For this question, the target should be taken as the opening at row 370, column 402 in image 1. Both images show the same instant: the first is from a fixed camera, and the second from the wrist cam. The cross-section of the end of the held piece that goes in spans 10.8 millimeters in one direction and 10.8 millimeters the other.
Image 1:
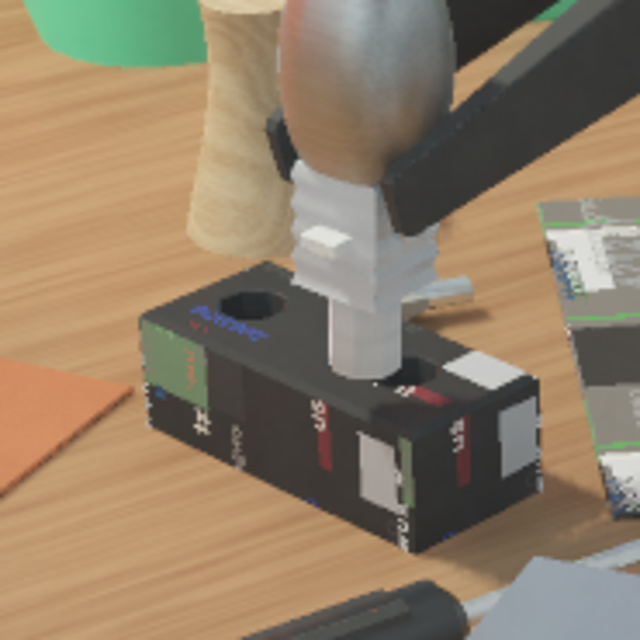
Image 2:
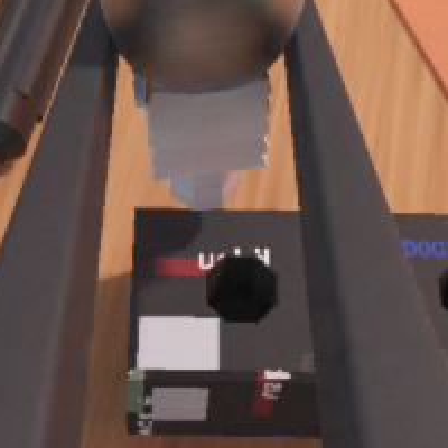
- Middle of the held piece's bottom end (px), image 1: (364, 363)
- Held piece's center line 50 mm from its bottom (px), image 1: (366, 70)
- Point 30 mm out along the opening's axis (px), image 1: (395, 201)
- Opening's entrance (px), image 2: (241, 288)
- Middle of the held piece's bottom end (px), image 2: (203, 180)
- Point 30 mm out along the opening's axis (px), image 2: (256, 181)
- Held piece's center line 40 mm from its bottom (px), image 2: (201, 19)
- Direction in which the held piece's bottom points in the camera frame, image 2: [0.01, 0.68, 0.74]
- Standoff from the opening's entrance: 0.85 cm
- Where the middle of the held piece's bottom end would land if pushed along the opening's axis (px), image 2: (201, 209)
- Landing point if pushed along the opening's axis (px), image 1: (367, 411)
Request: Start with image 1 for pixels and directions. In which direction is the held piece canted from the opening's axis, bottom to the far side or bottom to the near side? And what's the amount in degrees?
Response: Far side, 1.2°
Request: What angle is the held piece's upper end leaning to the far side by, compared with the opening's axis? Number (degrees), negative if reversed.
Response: -1.2
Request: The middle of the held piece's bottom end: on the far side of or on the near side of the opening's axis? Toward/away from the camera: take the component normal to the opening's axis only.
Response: Near side
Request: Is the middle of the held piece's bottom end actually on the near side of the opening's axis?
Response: Yes
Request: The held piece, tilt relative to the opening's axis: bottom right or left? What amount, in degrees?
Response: Left, 2.9°
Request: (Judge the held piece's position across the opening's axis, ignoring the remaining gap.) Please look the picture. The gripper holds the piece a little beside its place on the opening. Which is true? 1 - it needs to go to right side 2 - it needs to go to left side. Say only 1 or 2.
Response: 1
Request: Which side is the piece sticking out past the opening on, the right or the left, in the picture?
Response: left
